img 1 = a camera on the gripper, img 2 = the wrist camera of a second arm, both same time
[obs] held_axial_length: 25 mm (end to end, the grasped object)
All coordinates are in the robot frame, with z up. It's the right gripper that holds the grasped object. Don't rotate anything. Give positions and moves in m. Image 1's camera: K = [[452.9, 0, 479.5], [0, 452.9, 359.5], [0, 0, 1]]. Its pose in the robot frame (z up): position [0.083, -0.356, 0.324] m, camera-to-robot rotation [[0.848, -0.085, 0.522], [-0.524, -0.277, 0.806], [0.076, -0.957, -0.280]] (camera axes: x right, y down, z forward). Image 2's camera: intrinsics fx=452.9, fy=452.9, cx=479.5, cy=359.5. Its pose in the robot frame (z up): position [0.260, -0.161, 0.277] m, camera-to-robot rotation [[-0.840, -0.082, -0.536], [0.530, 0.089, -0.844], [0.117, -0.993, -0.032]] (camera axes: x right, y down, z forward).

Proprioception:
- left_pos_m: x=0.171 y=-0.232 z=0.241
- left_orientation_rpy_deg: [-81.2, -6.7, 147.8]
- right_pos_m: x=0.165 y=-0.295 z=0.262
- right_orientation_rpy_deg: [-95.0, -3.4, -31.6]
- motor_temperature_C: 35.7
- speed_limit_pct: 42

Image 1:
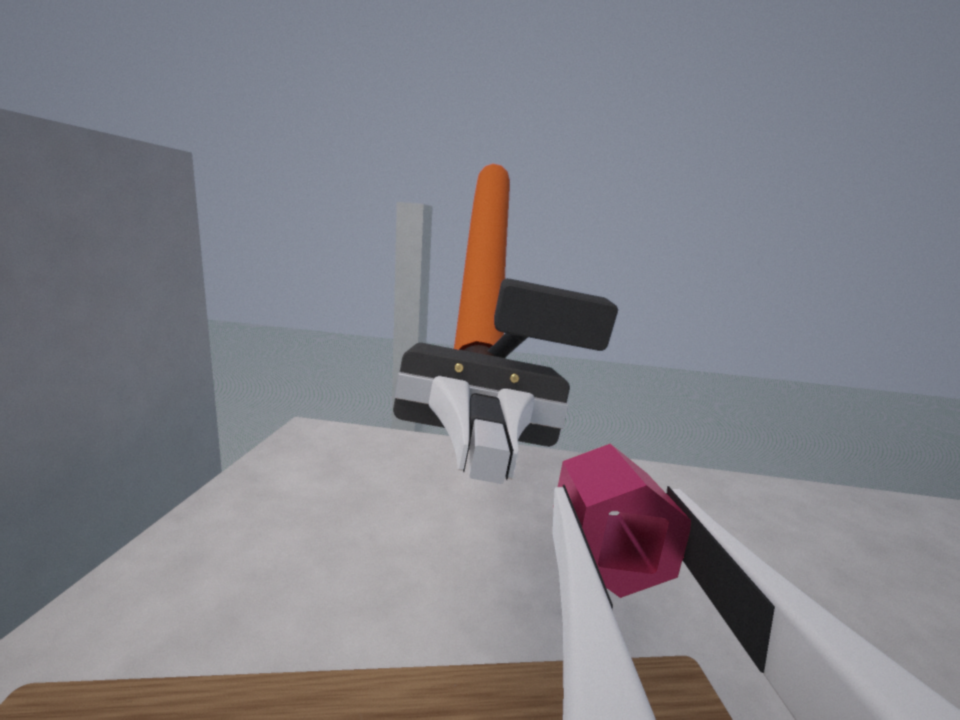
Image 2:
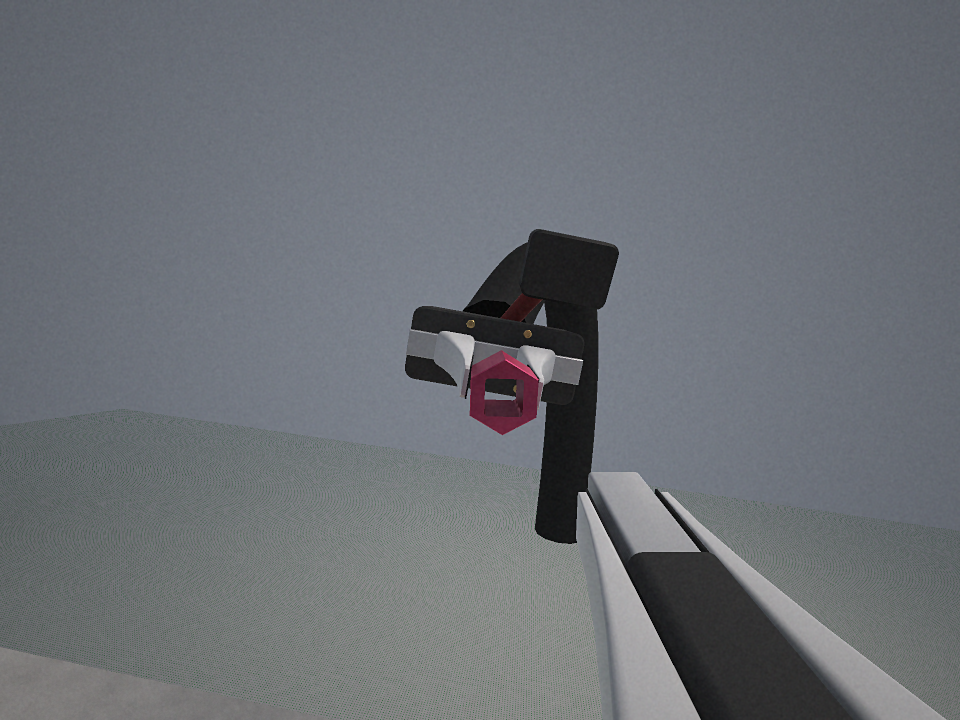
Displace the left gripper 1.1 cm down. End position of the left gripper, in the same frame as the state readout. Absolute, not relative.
x=0.171 y=-0.232 z=0.230
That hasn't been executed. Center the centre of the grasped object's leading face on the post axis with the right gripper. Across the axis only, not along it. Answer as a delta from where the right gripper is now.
x=-0.024 y=0.012 z=-0.011
